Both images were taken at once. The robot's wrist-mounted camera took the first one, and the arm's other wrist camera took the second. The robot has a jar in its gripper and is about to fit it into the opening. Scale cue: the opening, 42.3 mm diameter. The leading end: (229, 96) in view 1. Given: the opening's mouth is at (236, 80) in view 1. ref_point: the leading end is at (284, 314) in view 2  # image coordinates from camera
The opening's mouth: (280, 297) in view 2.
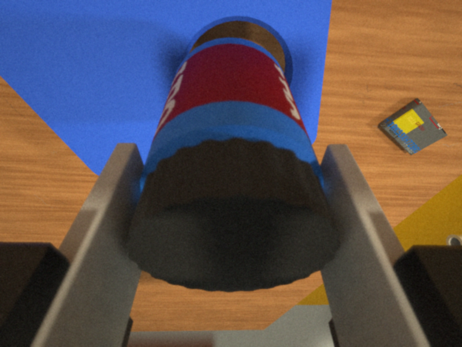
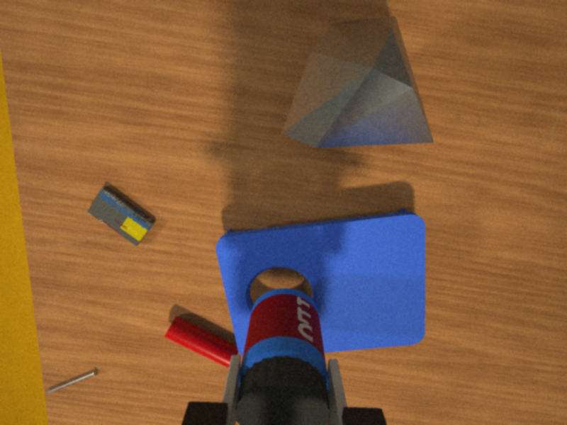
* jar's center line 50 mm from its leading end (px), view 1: (232, 209)
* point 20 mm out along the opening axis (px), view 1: (238, 108)
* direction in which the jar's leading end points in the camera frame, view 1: [-0.02, -0.72, 0.69]
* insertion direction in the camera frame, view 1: [-0.02, -0.75, 0.66]
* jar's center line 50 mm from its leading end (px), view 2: (283, 390)
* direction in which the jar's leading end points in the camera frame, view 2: [0.02, -0.34, 0.94]
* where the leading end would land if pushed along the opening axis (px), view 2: (285, 300)
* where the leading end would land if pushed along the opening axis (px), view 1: (228, 76)

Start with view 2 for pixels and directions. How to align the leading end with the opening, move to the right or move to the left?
left

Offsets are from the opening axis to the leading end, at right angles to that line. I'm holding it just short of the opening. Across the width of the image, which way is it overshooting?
To the right.

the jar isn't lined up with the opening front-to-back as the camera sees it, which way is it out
back, away from the camera

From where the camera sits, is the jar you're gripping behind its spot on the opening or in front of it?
Behind

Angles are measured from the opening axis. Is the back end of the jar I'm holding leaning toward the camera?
No.

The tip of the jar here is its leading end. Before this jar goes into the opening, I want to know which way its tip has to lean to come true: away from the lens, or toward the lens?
Away from the lens
